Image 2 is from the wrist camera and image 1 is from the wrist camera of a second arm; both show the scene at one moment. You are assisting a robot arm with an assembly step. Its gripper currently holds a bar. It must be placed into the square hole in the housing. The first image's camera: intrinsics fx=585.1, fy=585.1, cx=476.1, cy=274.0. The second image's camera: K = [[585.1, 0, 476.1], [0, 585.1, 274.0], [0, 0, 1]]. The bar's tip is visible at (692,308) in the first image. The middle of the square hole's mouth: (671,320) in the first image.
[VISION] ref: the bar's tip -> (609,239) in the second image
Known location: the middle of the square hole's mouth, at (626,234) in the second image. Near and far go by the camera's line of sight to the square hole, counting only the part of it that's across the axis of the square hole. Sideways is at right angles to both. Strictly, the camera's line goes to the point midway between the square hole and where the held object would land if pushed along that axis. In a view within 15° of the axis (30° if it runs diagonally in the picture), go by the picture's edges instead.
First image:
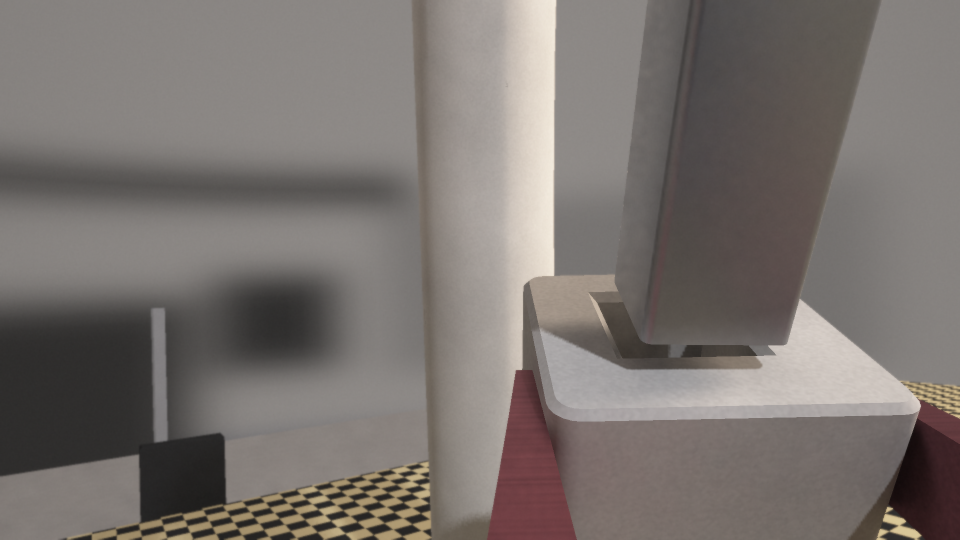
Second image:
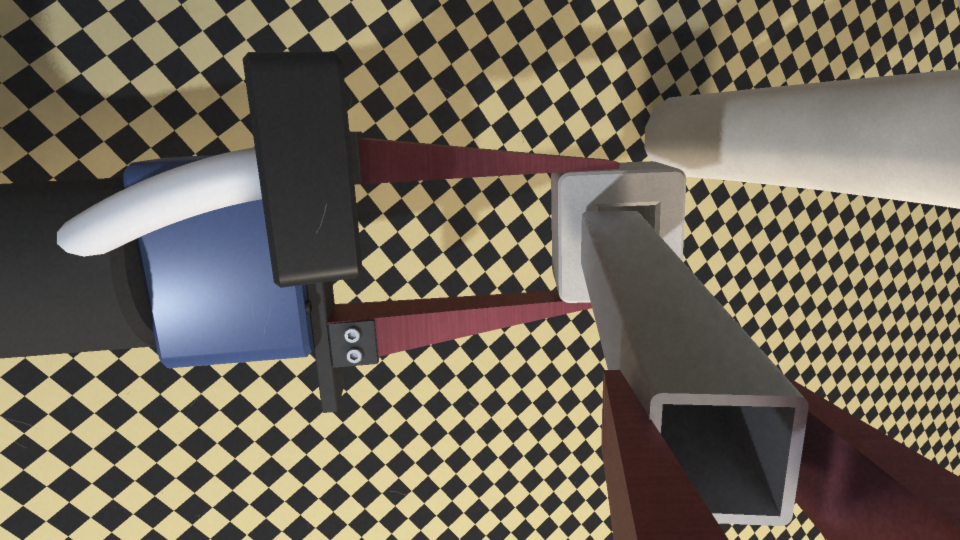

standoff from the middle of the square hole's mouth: 5.6 mm
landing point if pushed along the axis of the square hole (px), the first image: (688,341)
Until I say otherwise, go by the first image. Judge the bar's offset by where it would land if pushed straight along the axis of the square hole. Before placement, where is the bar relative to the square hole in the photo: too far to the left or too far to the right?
It's too far to the right.
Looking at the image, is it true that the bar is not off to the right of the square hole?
No
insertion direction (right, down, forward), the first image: [0.02, 0.92, 0.39]
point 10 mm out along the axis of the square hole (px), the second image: (632,240)
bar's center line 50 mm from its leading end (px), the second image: (630,280)
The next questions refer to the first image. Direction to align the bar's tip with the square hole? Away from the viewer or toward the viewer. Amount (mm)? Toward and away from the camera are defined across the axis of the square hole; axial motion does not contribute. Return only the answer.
away, 6.5 mm
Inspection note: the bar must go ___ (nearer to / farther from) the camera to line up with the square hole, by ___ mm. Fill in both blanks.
Farther from, 6.5 mm
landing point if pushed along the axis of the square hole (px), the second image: (607,236)
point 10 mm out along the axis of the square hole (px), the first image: (678,263)
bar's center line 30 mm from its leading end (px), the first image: (731,101)
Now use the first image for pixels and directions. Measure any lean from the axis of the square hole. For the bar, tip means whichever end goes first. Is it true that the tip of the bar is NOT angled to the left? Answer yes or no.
no
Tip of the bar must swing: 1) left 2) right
2
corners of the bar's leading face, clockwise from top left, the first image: (612,278), (734,279), (791,345), (642,344)
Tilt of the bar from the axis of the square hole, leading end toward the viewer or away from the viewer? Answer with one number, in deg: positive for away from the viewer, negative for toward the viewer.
+2
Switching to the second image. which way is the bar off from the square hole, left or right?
left
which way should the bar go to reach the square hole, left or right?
right
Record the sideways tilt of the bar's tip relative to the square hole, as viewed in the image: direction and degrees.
Right, 3°
